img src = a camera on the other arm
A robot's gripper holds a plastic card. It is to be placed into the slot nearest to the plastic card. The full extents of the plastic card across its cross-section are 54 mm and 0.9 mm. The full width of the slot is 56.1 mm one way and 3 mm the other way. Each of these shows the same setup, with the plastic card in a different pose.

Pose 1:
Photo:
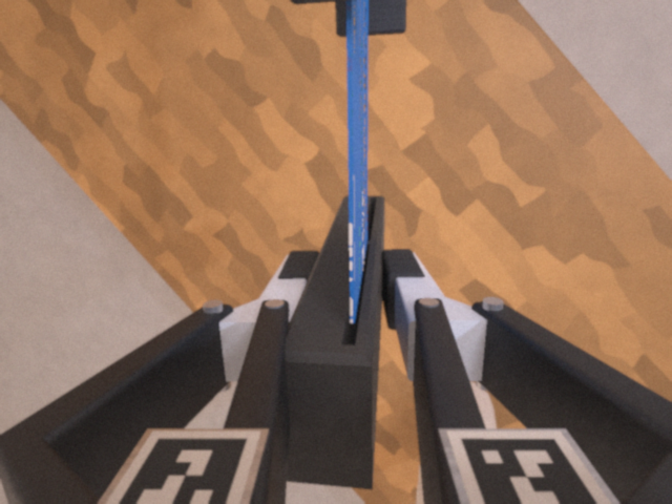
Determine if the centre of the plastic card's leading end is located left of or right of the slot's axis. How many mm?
right, 1 mm

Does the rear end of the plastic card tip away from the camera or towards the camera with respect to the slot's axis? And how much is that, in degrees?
away, 1°

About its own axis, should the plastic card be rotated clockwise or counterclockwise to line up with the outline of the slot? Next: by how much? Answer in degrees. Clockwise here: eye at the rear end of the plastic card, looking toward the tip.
clockwise, 1°

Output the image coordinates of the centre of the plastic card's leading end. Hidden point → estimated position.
[360, 272]

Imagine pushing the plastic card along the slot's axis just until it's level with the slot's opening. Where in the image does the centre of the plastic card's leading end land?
[360, 274]

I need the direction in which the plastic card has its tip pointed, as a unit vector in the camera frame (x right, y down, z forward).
[0.02, 0.93, 0.36]

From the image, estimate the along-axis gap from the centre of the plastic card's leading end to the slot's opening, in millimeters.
1 mm

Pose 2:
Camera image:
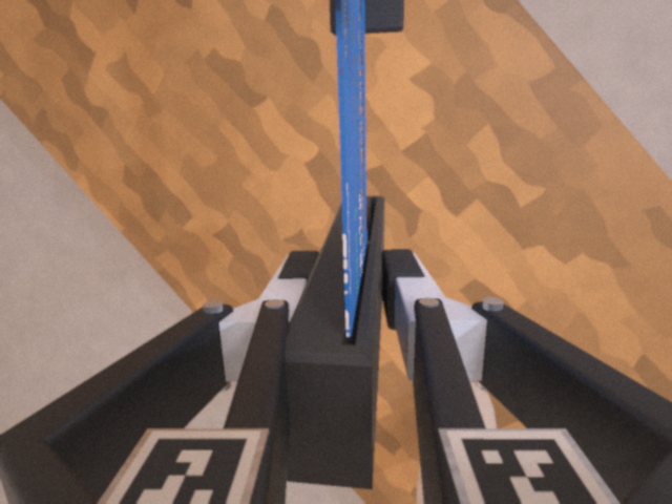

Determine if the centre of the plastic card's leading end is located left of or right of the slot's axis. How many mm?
0 mm

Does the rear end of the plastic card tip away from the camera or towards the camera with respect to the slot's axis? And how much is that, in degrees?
0°

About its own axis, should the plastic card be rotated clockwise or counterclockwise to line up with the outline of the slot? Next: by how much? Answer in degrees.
0°

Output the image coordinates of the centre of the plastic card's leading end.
[358, 278]

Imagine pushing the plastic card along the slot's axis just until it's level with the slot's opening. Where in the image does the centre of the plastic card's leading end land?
[359, 282]

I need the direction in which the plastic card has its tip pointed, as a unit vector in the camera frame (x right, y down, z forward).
[0.04, 0.92, 0.38]

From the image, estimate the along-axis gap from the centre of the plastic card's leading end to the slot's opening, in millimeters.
1 mm

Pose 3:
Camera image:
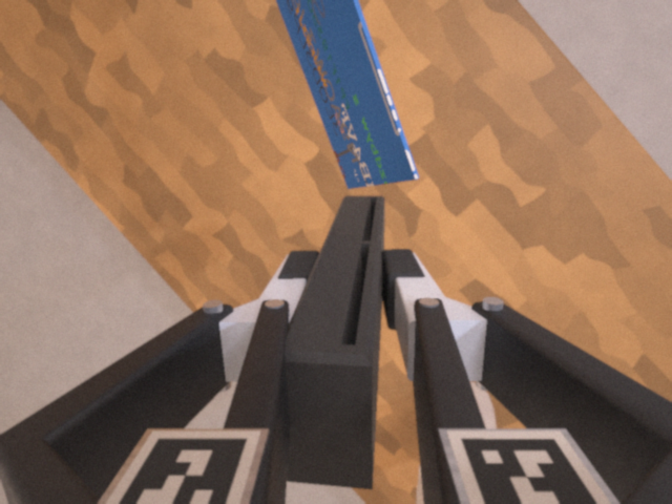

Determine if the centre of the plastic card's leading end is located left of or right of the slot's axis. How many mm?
right, 5 mm

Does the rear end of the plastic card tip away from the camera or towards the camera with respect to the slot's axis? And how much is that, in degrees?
away, 9°

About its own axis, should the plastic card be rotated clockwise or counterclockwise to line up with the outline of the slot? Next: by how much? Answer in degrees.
clockwise, 24°

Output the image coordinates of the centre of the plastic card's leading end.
[375, 185]

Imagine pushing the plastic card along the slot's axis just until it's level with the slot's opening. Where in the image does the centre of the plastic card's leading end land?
[375, 265]

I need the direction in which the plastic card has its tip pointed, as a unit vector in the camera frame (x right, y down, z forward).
[0.36, 0.91, 0.19]

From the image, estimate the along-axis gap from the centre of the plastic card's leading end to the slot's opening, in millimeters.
24 mm

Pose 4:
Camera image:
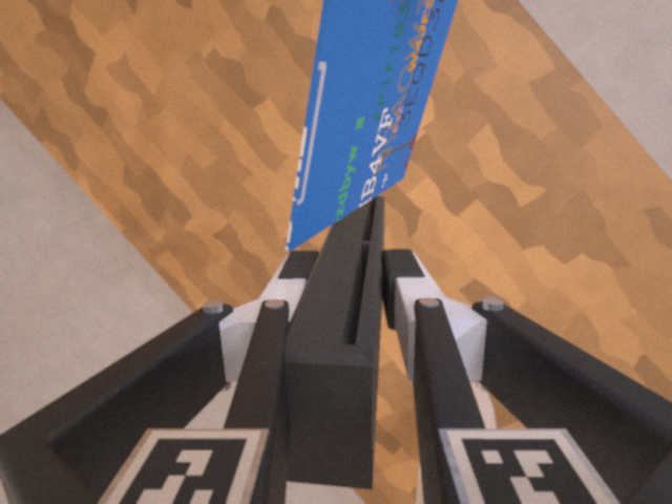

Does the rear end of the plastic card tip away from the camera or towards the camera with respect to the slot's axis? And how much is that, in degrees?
towards, 10°

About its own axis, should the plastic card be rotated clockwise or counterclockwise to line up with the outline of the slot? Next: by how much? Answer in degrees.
counterclockwise, 23°

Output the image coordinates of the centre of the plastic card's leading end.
[357, 207]

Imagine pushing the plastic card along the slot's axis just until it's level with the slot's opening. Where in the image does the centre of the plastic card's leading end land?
[359, 293]

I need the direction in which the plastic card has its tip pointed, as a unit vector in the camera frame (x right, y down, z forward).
[-0.19, 0.83, 0.53]

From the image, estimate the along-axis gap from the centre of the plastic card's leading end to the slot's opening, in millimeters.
23 mm

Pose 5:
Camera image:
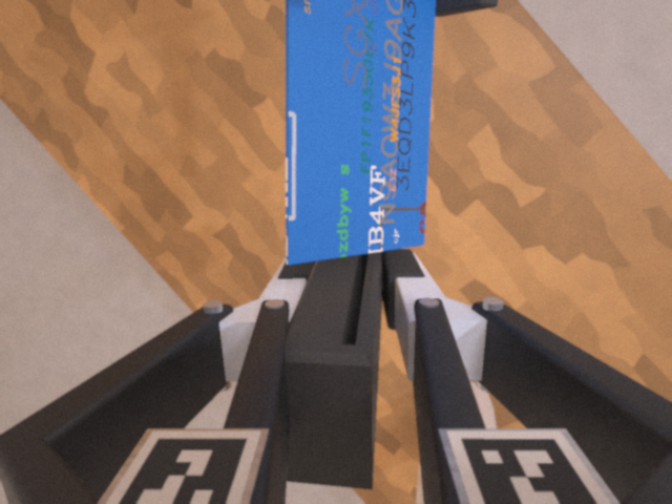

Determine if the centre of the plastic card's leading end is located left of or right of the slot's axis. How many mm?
right, 2 mm

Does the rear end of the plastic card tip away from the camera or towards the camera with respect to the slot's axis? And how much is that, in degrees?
away, 15°

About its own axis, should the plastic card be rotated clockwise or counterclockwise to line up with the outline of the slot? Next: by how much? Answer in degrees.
counterclockwise, 36°

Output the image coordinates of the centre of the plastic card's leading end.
[367, 253]

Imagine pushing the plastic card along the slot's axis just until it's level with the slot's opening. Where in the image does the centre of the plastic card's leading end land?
[367, 280]

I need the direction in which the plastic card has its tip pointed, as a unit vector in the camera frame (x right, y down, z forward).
[-0.02, 0.99, 0.14]

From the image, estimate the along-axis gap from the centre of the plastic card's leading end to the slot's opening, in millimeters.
8 mm

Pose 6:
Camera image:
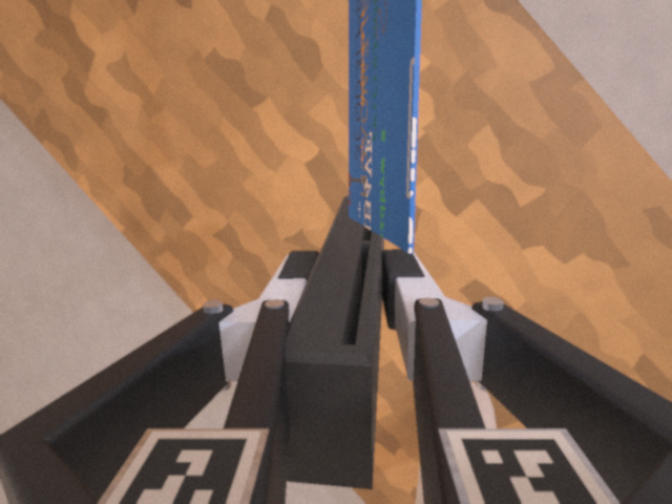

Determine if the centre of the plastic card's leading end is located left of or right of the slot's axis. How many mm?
right, 3 mm

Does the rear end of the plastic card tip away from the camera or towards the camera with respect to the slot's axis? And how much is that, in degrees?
away, 11°

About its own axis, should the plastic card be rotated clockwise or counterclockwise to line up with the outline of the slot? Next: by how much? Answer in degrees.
clockwise, 17°

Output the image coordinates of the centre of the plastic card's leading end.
[372, 230]

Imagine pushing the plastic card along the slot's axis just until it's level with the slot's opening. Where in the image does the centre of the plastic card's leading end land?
[372, 292]

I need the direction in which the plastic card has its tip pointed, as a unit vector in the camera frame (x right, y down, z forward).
[0.01, 0.98, 0.20]

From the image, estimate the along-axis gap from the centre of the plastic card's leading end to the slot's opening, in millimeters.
17 mm

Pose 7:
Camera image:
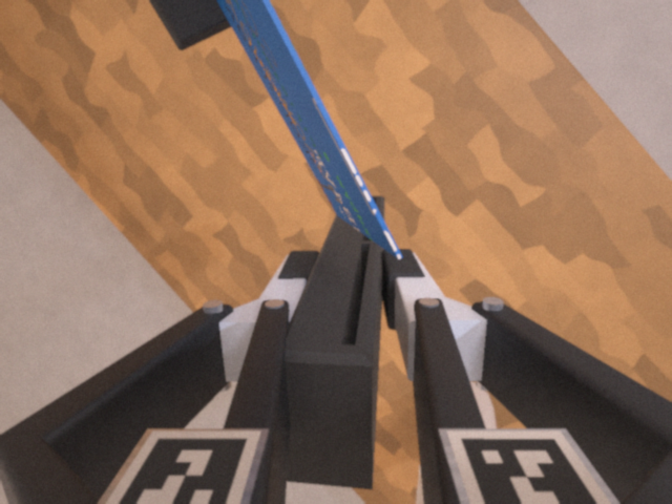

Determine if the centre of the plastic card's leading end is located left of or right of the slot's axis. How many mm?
right, 1 mm

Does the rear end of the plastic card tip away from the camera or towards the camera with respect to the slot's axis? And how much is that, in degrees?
away, 1°

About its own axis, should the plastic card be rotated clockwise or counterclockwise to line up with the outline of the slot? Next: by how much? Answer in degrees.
clockwise, 22°

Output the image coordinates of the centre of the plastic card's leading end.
[361, 231]

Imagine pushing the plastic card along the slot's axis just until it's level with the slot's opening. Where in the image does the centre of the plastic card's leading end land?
[362, 286]

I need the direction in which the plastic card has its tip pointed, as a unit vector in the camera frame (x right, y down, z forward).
[0.48, 0.82, 0.31]

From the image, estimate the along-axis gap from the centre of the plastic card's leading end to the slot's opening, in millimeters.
15 mm

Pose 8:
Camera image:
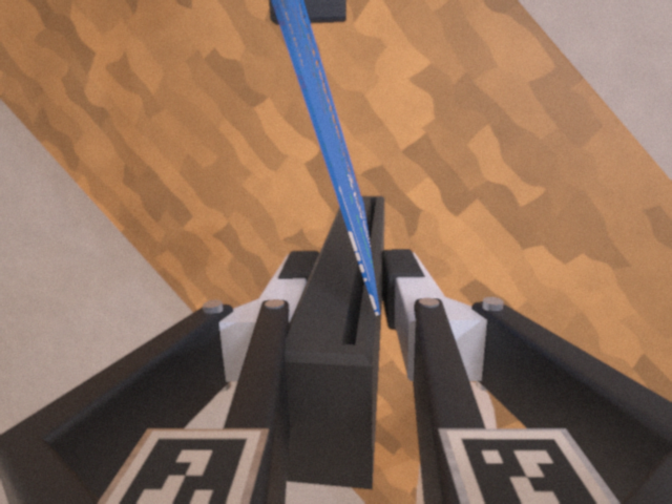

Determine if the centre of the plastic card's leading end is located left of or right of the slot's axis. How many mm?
right, 3 mm

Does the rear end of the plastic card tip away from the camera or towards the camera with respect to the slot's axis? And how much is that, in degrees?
towards, 12°

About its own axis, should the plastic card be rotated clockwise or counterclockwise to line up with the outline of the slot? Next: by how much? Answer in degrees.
clockwise, 6°

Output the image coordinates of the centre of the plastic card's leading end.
[368, 249]

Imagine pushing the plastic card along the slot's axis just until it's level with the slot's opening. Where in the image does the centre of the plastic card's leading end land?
[369, 270]

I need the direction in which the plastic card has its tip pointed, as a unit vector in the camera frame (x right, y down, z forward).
[0.29, 0.80, 0.53]

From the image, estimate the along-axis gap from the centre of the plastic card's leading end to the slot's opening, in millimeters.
7 mm
